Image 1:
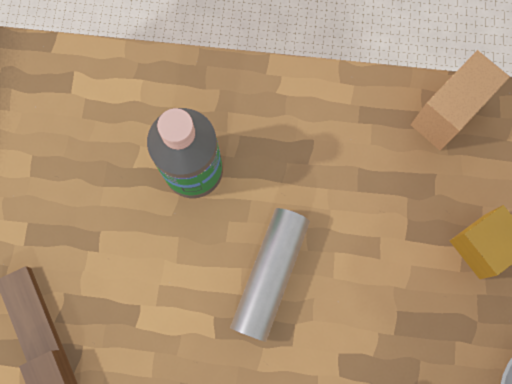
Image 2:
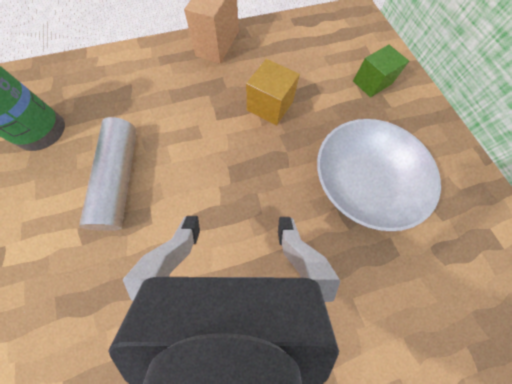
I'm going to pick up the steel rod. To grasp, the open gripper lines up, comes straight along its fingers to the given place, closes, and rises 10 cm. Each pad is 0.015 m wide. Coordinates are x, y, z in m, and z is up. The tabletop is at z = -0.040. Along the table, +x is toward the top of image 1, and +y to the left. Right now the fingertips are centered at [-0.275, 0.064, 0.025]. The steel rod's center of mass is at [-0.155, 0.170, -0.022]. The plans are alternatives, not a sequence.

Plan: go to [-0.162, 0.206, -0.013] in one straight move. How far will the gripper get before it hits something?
About 0.111 m

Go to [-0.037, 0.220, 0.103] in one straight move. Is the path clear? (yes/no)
no

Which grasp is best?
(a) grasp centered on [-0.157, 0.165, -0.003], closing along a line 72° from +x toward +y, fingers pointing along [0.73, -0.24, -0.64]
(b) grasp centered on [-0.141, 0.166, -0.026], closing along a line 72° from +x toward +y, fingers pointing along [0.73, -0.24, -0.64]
(b)
